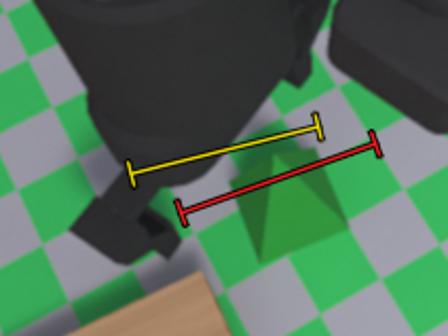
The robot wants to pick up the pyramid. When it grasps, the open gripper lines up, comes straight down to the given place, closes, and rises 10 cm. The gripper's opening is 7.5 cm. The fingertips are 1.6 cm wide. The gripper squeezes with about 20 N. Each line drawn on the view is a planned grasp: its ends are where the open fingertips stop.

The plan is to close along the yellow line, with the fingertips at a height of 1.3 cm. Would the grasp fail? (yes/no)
yes
